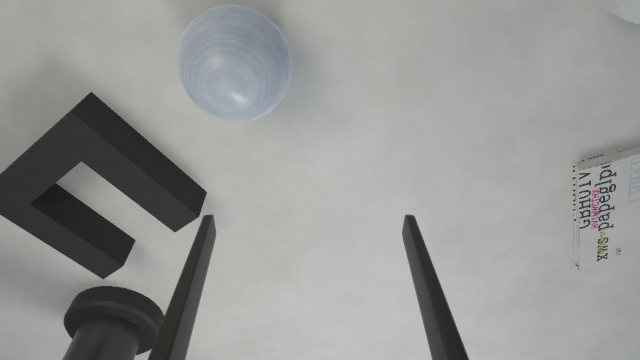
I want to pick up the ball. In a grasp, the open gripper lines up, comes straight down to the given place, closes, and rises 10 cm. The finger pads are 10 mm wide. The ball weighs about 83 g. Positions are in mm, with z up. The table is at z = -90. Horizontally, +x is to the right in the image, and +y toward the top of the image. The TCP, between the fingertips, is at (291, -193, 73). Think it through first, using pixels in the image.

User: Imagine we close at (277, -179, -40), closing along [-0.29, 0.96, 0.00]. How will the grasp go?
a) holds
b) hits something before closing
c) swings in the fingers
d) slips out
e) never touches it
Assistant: Open fingertips: (261, 0) and (301, 110)
Their height above the table: 50 mm
Way in: clear.
The fingers overlap it by 2 mm from their tips.
They meet a corner or a slope.
That's too steep for friction to hold.
Answer: d
